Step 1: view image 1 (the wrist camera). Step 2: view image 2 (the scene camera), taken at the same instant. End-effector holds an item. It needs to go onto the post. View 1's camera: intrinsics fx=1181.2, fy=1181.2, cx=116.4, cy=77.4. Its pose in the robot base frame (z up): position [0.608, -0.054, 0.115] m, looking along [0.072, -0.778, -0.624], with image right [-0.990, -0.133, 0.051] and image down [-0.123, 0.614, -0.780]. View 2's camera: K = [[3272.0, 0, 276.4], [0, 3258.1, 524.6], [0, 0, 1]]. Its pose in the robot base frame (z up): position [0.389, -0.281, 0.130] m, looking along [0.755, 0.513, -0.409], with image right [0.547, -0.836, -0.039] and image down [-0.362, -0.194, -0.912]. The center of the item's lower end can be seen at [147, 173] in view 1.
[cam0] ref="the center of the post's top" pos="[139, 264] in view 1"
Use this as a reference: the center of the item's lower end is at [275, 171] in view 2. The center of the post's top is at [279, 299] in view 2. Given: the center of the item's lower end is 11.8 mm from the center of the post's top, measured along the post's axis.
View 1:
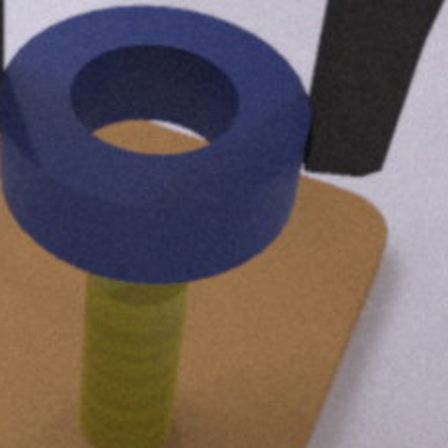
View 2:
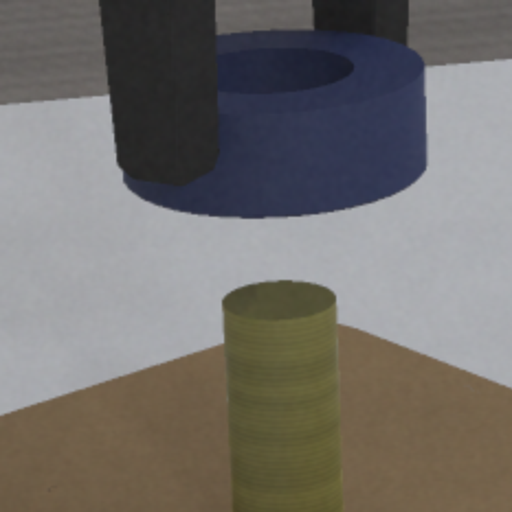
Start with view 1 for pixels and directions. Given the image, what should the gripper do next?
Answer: It's lined up and straight, so slide it straight on.
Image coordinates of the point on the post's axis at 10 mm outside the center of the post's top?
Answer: [146, 189]
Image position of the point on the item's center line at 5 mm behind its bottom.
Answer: [151, 131]
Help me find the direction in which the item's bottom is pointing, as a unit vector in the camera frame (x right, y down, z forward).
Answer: [-0.05, 0.77, 0.63]
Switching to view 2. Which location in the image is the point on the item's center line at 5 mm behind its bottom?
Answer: [272, 115]
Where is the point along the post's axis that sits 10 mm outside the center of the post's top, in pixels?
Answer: [274, 191]
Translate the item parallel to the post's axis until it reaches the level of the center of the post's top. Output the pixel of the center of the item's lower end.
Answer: [280, 300]
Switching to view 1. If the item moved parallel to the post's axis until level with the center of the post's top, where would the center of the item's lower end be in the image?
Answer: [139, 264]
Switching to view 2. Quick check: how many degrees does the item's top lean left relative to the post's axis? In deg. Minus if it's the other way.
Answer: 0
